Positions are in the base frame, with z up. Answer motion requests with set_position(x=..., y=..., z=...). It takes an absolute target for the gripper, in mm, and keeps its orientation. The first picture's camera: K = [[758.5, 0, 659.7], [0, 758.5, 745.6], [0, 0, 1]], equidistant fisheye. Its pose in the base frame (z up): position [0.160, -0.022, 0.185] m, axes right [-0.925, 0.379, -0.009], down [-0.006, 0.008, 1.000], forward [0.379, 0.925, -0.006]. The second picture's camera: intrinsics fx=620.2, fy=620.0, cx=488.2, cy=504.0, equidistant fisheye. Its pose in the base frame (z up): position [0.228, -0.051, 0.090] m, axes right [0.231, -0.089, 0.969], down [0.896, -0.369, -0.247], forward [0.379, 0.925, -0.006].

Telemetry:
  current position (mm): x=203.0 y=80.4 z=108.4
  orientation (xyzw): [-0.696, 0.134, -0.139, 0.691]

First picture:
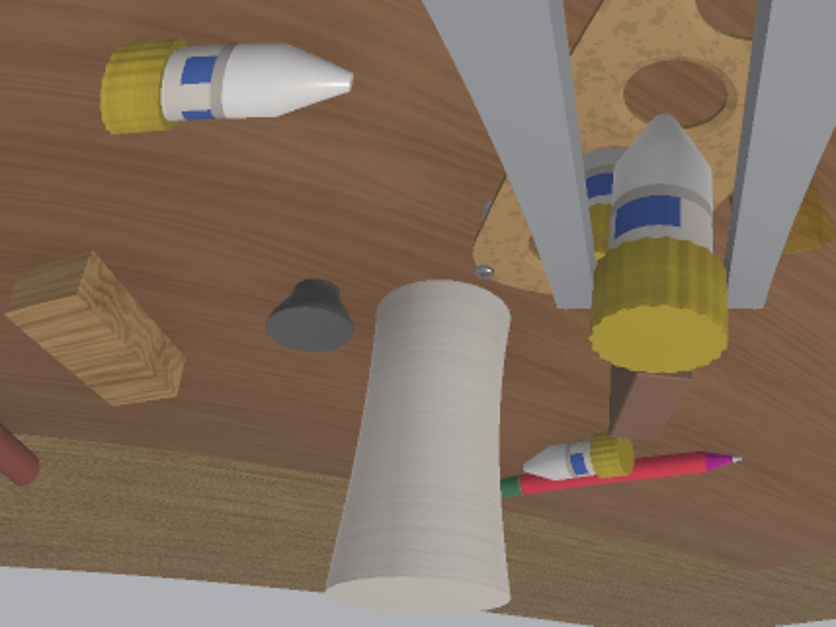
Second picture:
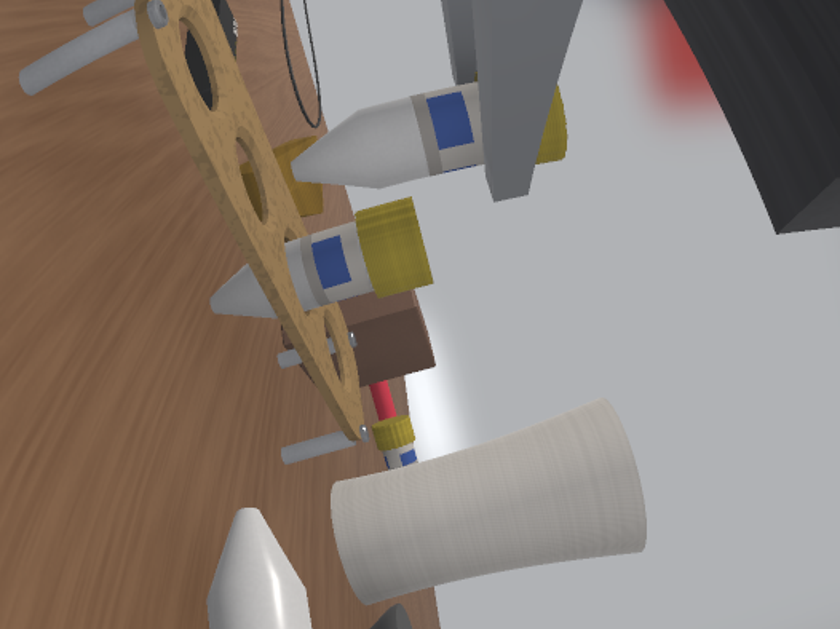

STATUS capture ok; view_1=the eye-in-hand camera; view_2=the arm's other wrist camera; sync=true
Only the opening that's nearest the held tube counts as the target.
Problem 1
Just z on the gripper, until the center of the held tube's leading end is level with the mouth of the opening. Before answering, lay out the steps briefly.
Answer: Now at x=203.0 y=80.4 z=108.4
Move by x=0.0 y=0.0 z=-8.2
x: 203.0 + 0.0 = 203.0
y: 80.4 + 0.0 = 80.4
z: 108.4 - 8.2 = 100.2
Answer: set_position(x=203.0, y=80.4, z=100.2)
